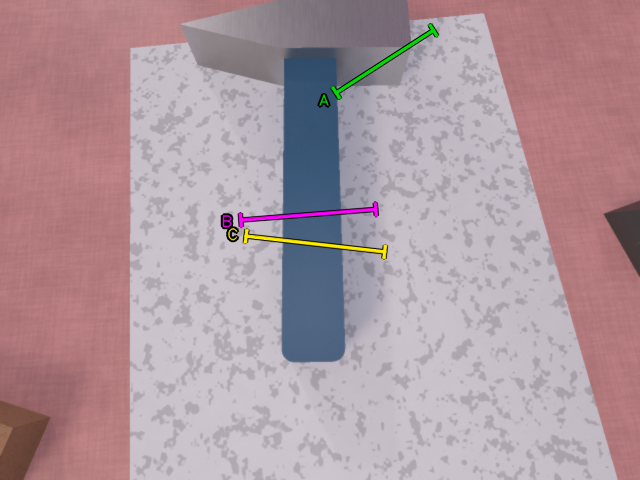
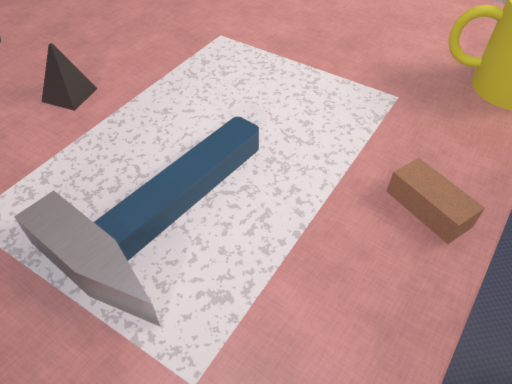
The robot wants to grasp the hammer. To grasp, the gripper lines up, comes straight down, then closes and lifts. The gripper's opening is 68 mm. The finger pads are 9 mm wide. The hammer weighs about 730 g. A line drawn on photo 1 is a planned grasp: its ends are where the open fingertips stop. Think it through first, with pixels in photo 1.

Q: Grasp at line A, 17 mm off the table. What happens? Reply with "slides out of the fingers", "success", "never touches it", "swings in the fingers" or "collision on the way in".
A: Open fingertips: (336, 92) and (433, 30)
Way in: a finger hits the hammer at (337, 86).
Answer: collision on the way in
